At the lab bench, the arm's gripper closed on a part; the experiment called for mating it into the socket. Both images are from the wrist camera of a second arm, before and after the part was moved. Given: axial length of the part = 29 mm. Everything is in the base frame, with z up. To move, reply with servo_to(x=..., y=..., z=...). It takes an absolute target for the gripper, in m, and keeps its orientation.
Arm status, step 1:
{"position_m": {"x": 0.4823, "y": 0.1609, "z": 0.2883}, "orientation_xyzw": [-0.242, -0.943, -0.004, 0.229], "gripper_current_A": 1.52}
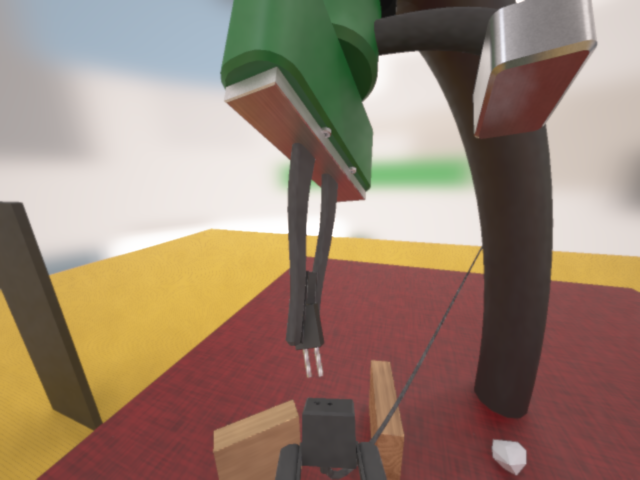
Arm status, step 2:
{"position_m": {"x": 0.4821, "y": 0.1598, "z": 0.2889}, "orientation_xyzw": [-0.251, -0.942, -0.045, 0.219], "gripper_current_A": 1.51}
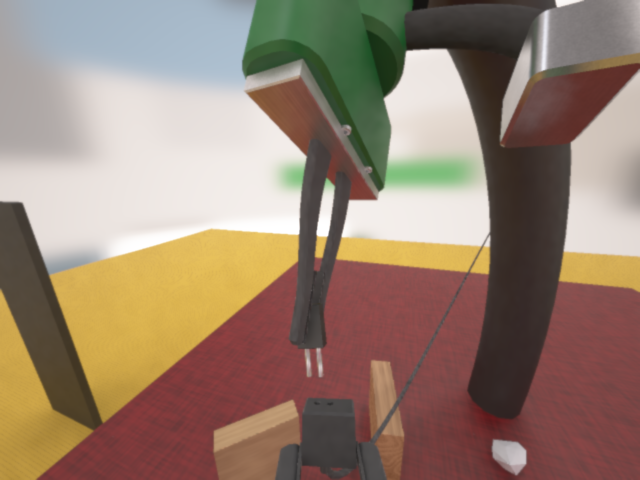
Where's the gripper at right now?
{"x": 0.4821, "y": 0.1598, "z": 0.2889}

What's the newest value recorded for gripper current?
1.51 A
